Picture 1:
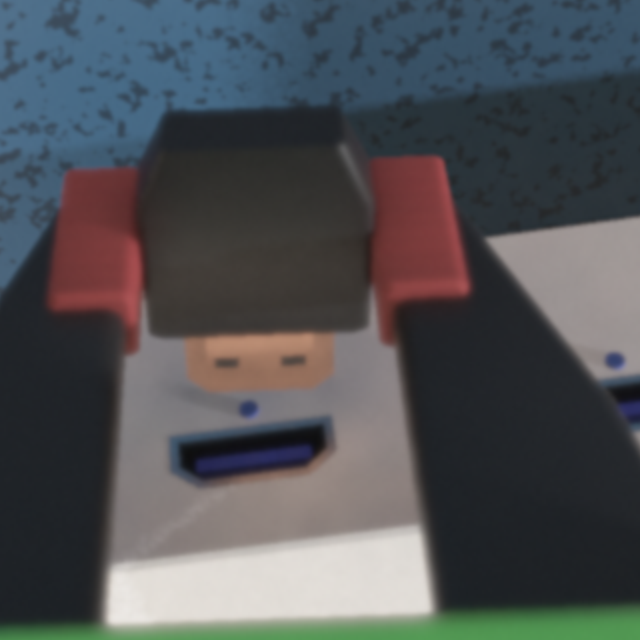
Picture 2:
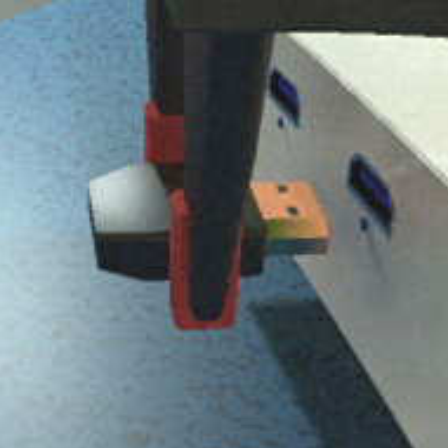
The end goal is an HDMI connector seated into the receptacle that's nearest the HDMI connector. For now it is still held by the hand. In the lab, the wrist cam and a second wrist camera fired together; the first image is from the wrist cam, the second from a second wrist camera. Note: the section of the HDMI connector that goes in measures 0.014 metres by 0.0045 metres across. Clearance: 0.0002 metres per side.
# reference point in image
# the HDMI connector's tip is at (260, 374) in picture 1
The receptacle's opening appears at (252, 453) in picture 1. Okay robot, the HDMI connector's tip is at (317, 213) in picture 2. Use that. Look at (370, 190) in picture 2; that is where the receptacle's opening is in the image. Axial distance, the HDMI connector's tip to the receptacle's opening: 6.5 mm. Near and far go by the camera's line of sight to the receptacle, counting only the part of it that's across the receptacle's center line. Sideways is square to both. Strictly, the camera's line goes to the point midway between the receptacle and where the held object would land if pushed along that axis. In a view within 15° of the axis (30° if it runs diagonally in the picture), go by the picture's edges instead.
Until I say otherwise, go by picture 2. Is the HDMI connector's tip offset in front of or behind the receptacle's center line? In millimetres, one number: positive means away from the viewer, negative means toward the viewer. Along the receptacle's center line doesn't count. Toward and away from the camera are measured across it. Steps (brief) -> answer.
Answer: Picture 2: tip at (317, 213), receptacle at (370, 190)
Picture 1: tip at (260, 374), receptacle at (252, 453)
Let g be the gap along the axis, d the offset away from picture 2's camera, and s the offset downward in picture 2
s ≈ 2.9 mm
In picture 2 it looks 7.4 mm out along the axis: 0.92 g + 0.39 d = 7.4
In picture 1 it looks 2.2 mm across the axis (right is positive): 0.92 d - 0.39 s = 2.2
Solving: g = 6.5 mm, d = 3.6 mm
So: 3.6

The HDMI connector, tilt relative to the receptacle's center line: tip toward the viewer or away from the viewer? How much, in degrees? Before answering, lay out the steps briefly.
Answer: Tip at (317, 213)
30 mm back along its center line: (92, 223)
If it were straight, that would be at (95, 231)
The difference has a component of 2.8 px away from the viewer
At about 1.07 px/mm, that's 2.8 / 1.07 = 2.6 mm
Its tail end leans asin(2.6 / 30) = 5° that way, so its tip points toward the viewer
So: toward, 5 degrees

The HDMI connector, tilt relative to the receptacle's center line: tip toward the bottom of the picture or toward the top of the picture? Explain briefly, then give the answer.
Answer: Tip at (317, 213)
30 mm back along its center line: (92, 223)
If it were straight, that would be at (95, 231)
The difference has a component of 7.2 px toward the top of the picture
At about 7.57 px/mm, that's 7.2 / 7.57 = 1.0 mm
Its tail end leans asin(1.0 / 30) = 2° that way, so its tip points toward the bottom of the picture
So: down

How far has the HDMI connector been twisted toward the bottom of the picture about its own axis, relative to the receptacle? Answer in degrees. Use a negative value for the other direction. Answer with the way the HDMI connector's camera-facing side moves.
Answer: 3

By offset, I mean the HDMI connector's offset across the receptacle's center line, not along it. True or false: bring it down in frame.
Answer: False

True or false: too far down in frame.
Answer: True

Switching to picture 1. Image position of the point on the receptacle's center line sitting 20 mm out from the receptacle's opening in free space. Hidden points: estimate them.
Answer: (225, 312)

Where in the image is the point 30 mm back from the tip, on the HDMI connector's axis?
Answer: (251, 128)

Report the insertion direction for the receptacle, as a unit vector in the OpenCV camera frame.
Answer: [0.12, 0.76, 0.64]

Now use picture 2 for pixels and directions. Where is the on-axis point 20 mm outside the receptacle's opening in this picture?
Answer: (225, 197)

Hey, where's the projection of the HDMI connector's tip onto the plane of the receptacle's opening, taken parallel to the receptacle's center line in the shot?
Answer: (361, 211)

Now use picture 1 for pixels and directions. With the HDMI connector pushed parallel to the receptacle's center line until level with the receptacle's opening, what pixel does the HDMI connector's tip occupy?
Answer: (268, 416)
